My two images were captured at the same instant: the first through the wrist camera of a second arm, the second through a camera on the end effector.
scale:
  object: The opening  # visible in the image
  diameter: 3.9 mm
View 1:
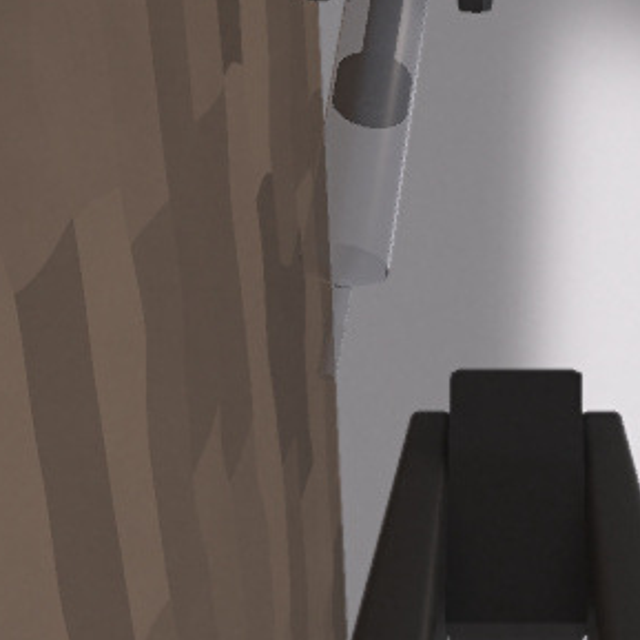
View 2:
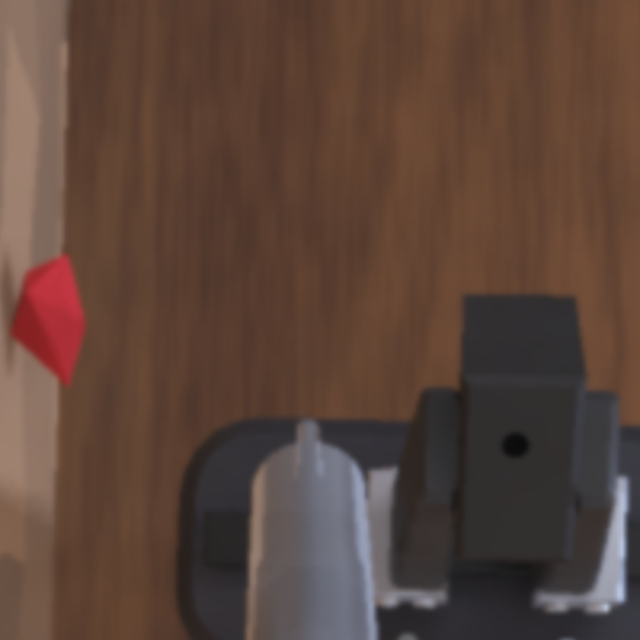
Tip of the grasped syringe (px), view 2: (307, 429)
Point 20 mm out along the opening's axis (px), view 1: (511, 299)
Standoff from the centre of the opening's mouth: 9.6 mm
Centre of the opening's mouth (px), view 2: (515, 445)
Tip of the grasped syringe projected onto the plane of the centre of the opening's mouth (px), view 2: (313, 402)
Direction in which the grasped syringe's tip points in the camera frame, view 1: [-0.09, 0.93, -0.35]

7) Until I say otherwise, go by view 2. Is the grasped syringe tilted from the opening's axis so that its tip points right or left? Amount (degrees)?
5.2° left
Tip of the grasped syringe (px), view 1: (326, 377)
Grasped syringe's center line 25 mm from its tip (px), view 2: (309, 513)
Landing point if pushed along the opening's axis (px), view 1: (322, 435)

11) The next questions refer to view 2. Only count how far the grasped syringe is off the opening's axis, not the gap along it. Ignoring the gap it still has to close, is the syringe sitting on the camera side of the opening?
Yes

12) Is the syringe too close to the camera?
Yes.
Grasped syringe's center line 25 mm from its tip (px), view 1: (349, 235)
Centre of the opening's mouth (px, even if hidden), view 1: (511, 420)
